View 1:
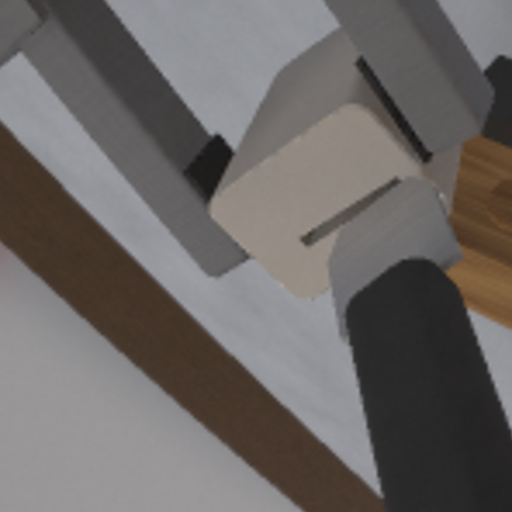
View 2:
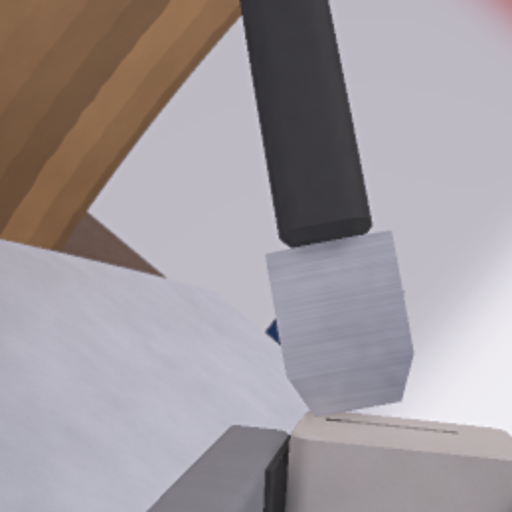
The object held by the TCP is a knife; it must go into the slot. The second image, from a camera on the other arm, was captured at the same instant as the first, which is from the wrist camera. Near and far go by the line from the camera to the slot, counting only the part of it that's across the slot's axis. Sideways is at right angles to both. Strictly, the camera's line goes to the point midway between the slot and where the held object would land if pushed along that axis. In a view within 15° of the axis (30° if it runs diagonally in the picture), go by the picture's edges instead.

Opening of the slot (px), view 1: [350, 212]
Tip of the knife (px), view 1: [375, 204]
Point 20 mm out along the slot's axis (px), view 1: [330, 281]
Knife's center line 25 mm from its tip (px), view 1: [395, 280]
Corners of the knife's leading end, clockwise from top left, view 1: [339, 229], [408, 175], [411, 179], [342, 232]
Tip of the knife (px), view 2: [358, 409]
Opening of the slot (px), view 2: [391, 425]
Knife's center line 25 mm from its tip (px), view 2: [333, 271]
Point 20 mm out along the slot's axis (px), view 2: [403, 313]
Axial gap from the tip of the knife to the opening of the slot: 2 mm
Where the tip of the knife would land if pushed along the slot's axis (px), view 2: [356, 422]
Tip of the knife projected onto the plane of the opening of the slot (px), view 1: [377, 197]

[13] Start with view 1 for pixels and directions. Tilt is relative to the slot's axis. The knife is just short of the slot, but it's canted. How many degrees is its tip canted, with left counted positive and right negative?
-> +14°

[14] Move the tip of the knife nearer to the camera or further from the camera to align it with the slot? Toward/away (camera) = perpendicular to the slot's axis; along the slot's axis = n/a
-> Further

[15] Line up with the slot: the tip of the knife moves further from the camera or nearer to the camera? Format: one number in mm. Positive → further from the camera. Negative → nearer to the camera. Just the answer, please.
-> 5

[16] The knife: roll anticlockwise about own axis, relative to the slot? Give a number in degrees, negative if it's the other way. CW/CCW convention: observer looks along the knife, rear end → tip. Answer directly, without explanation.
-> 0

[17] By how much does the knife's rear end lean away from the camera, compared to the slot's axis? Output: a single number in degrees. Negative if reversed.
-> -9
